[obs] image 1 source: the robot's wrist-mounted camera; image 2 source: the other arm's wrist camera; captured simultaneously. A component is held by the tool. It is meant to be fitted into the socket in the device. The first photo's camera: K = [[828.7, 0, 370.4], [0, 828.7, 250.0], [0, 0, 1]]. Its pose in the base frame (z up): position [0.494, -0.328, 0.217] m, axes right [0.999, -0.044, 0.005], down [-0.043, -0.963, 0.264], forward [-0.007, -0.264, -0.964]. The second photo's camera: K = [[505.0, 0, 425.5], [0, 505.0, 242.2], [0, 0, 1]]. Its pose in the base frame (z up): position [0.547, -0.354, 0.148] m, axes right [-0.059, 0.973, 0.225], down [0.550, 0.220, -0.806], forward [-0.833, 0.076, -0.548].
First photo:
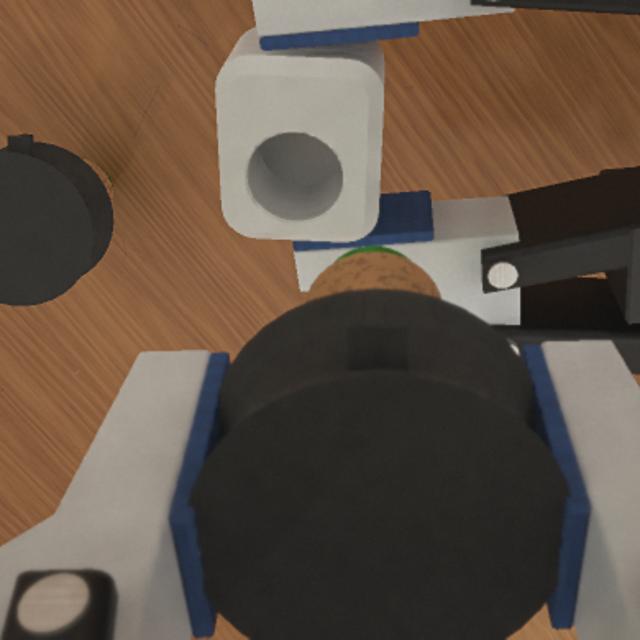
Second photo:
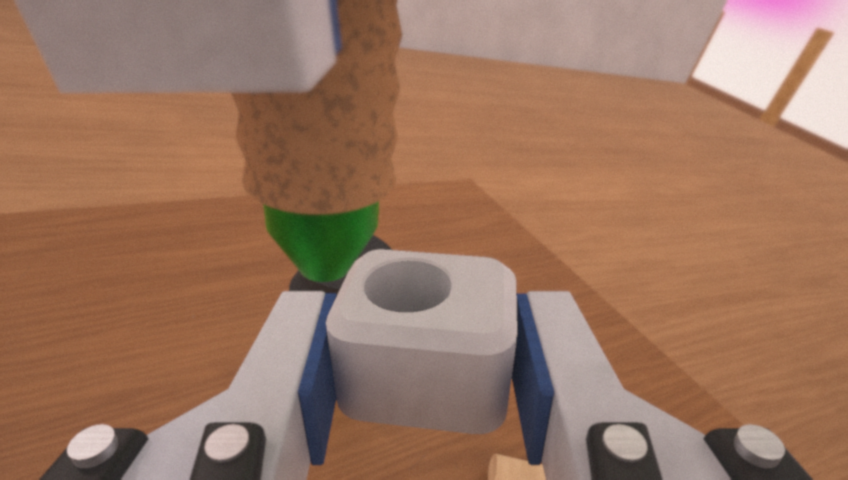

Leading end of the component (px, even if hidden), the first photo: (372, 270)
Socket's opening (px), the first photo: (294, 178)
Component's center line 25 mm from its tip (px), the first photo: (375, 365)
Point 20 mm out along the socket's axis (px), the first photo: (279, 243)
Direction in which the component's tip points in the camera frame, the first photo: [-0.01, -0.41, 0.91]
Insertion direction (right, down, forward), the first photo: [0.02, -0.48, 0.88]
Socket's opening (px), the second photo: (407, 282)
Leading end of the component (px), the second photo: (325, 266)
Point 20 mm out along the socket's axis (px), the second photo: (405, 167)
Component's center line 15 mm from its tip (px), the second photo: (320, 162)
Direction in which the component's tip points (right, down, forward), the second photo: [-0.07, 0.83, 0.55]
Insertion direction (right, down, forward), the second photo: [0.00, 0.85, 0.52]
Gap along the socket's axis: 10.3 mm
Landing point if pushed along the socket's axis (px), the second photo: (332, 326)
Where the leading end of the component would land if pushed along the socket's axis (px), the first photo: (373, 235)
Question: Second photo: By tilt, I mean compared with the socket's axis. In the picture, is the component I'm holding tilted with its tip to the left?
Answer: Yes
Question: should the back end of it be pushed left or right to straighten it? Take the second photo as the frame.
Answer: left
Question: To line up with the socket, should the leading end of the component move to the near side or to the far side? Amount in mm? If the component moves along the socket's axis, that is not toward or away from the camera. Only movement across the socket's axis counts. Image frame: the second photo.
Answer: 9.0 mm to the far side
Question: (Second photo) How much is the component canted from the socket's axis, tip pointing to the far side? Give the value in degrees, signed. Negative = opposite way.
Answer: 2.6
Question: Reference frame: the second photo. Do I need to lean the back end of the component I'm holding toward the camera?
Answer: No.
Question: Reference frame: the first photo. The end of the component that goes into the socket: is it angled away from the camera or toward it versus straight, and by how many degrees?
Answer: Away from the camera, 4.7°
